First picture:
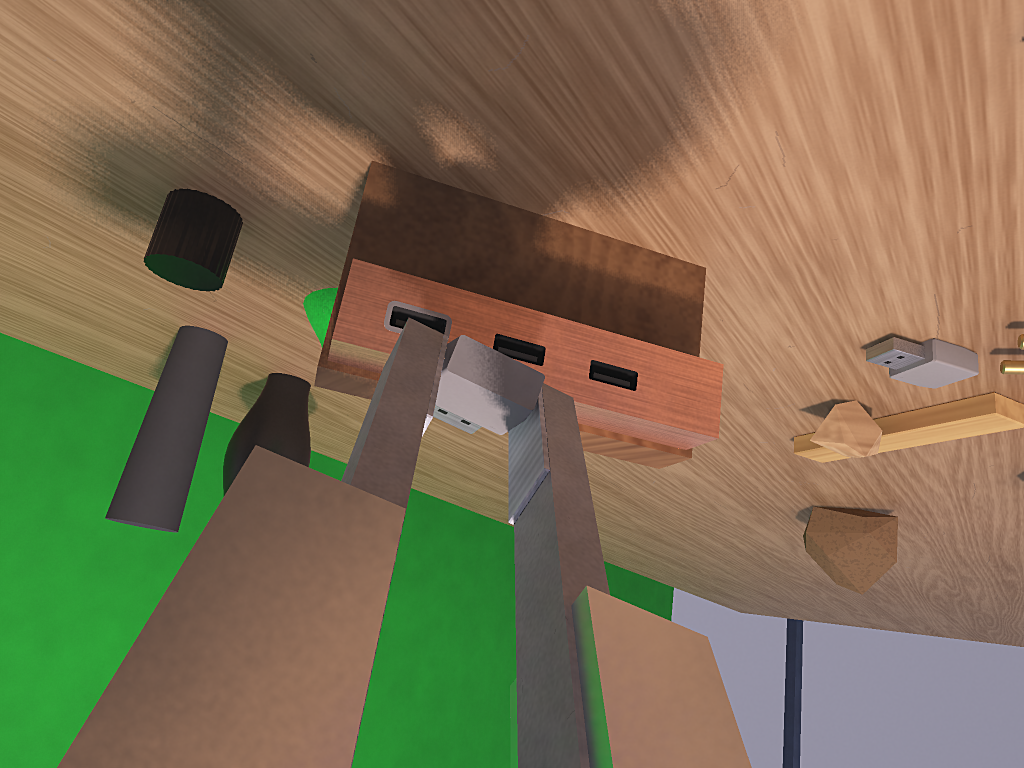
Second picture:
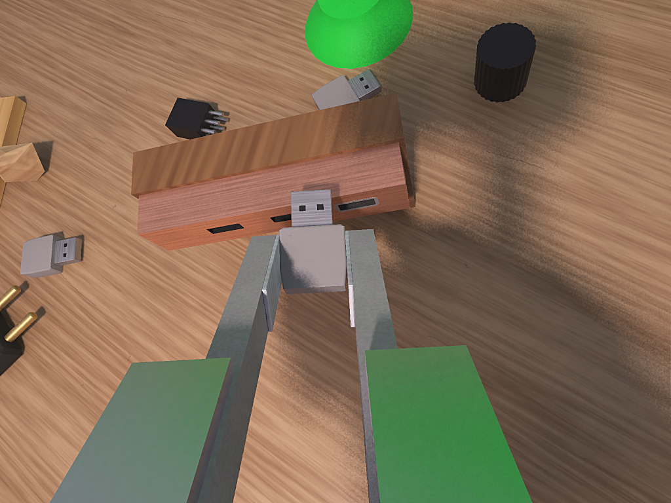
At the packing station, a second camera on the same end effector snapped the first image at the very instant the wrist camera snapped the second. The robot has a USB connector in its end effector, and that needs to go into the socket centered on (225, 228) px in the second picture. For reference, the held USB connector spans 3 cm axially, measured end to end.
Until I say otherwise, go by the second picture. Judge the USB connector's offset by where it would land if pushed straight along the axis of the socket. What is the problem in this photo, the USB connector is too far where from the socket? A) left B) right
B
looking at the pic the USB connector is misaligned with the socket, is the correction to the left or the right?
to the left
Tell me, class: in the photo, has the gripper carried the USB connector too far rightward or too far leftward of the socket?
It has carried it too far rightward.
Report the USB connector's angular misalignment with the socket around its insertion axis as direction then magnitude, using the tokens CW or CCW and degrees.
CW 11
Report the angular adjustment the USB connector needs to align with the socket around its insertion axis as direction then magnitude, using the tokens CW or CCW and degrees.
CCW 11
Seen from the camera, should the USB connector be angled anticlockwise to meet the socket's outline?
Yes
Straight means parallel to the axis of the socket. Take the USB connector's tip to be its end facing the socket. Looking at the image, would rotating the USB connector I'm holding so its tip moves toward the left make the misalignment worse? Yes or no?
No
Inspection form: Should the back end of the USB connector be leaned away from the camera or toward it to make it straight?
The back end should be leaned 2° toward the camera.
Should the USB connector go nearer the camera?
No
